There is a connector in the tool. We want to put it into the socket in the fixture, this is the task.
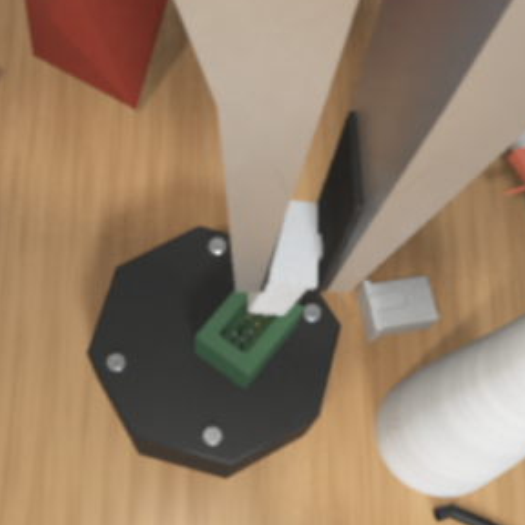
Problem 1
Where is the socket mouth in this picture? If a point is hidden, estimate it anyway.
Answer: (250, 322)
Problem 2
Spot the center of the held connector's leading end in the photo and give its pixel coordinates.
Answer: (267, 281)
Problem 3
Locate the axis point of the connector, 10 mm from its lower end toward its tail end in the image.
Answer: (279, 263)
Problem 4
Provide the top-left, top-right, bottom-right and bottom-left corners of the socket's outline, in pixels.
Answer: (254, 290), (282, 310), (246, 354), (217, 333)
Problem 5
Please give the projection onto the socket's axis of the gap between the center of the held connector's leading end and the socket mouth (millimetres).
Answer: 25
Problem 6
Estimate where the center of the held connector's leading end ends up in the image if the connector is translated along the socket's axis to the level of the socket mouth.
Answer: (254, 327)
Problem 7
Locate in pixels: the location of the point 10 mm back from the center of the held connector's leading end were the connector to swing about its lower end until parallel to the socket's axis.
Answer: (273, 258)
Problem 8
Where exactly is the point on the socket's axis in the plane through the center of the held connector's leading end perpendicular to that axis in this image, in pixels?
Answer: (261, 275)
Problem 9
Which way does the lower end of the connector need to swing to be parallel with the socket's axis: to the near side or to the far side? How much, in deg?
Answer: 3° to the near side
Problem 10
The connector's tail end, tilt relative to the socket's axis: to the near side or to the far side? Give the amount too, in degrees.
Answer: 3° to the near side
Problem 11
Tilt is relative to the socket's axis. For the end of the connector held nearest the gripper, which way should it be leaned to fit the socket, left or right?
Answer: left
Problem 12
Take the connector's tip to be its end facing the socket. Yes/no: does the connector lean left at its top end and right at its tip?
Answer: no
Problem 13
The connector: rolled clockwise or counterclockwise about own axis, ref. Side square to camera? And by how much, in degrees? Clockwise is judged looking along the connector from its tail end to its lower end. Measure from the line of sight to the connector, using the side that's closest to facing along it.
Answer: 31° counterclockwise
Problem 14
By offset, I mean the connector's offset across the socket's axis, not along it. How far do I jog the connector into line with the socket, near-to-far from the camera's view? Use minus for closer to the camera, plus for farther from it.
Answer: +1 mm
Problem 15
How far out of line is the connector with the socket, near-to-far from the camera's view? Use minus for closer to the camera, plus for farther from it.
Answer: -1 mm
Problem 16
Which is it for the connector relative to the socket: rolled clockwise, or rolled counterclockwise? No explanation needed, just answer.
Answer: Counterclockwise
